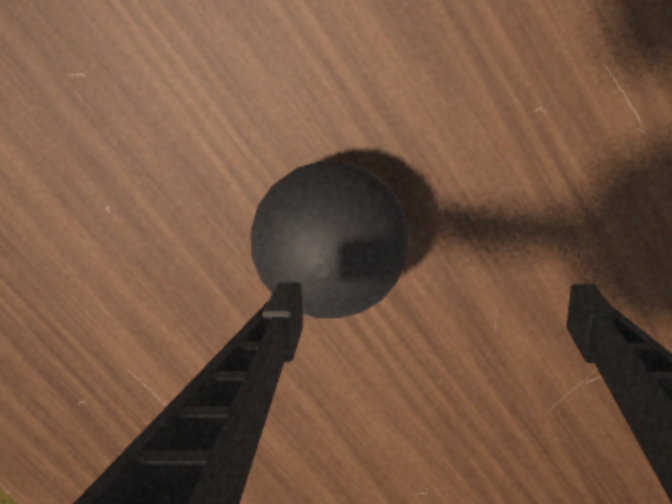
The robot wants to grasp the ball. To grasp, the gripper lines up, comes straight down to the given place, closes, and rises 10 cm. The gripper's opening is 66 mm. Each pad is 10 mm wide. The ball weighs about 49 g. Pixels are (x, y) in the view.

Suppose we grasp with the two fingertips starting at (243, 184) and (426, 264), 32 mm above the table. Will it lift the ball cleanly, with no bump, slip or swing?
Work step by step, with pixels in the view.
Way in: clear.
The fingers overlap it by 22 mm from their tips.
Width at the pads: 51 mm
Once gripped, the pads press on it about 15° from head-on.
Weight: about 49 g
Center of mass: (331, 239), 7 mm horizontally from the middle of where it's gripped
The pads can hold that.
Answer: Yes.
